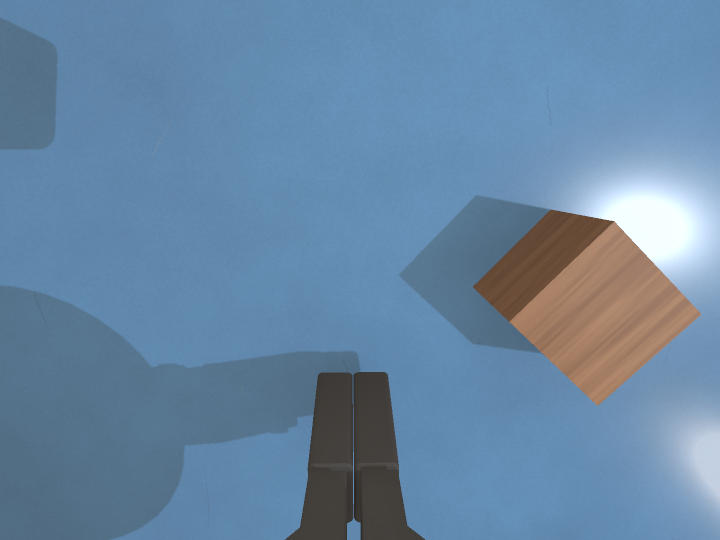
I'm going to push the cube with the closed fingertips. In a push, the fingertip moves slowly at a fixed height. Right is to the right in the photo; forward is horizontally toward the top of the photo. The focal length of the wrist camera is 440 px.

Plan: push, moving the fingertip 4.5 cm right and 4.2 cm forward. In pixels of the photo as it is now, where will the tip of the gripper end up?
(521, 250)

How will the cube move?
It slides, and turns clockwise by about 50° (seen from above).

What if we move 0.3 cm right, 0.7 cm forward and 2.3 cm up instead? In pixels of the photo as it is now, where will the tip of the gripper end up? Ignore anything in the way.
(366, 416)

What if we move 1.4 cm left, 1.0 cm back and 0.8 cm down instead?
(307, 414)
